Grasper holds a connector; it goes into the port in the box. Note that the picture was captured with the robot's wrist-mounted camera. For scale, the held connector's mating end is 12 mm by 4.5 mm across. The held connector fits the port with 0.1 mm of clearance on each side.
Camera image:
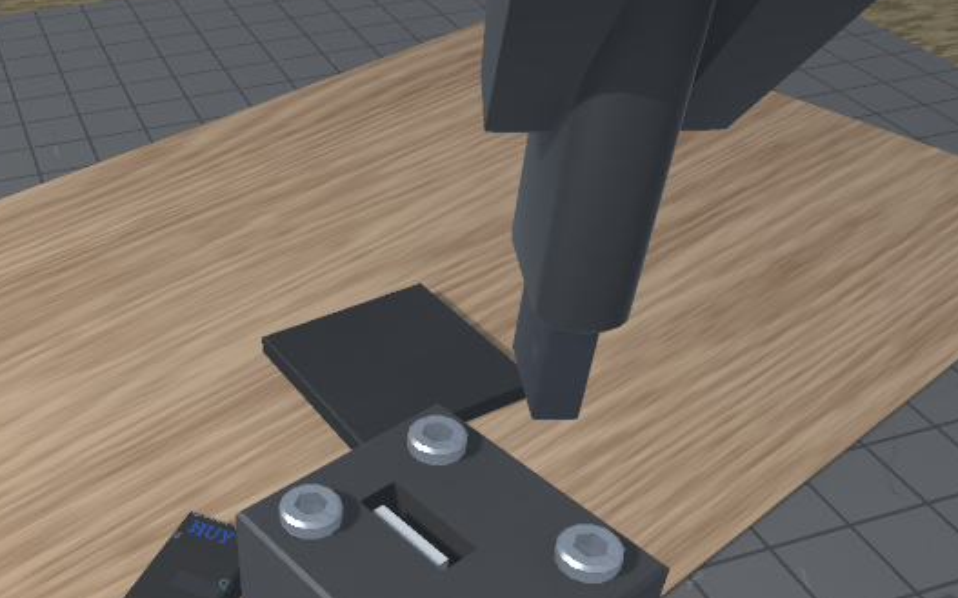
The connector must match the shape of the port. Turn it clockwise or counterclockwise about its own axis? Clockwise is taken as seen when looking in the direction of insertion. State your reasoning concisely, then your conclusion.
Across its leading end, its midline runs from [521, 382] to [566, 382]
Matched to the port, that would run from [527, 391] to [559, 374]
So it's rolled about 37° clockwise
Final answer: counterclockwise

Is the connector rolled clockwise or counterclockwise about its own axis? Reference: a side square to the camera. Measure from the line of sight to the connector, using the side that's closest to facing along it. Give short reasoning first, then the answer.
Across its leading end, its midline runs from [521, 382] to [566, 382]
Square to the camera, that would run from [520, 378] to [566, 386]
So it's rolled about 17° counterclockwise
Final answer: counterclockwise

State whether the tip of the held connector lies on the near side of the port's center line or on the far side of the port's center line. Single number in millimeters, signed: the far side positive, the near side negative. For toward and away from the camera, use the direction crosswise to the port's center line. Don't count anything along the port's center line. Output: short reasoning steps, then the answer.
Leading end at [543, 382], port at [417, 524]
Gap along the axis ≈ 9.7 mm
Pushed straight in, it lands at [529, 454]
Its miss has a component of 84.2 px to the far side
Scale that way ≈ 6.69 px/mm
Offset = 84.2 / 6.69 = 12.6 mm
Final answer: 12.6

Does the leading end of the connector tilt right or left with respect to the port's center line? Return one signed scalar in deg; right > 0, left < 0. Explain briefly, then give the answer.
Leading end at [543, 382]
30 mm back along its center line: [608, 80]
If it were straight, that would be at [600, 81]
The difference has a component of 7.7 px right
At about 13.04 px/mm, that's 7.7 / 13.04 = 0.6 mm
Its tail end leans asin(0.6 / 30) = 1° that way, so its leading end points left
Final answer: -1

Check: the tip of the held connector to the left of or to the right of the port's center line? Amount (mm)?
right, 10.2 mm

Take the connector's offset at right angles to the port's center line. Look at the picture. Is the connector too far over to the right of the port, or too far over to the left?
right

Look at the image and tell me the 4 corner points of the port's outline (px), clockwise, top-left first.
[359, 501], [394, 481], [478, 549], [442, 571]

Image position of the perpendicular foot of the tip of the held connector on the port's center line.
[424, 451]
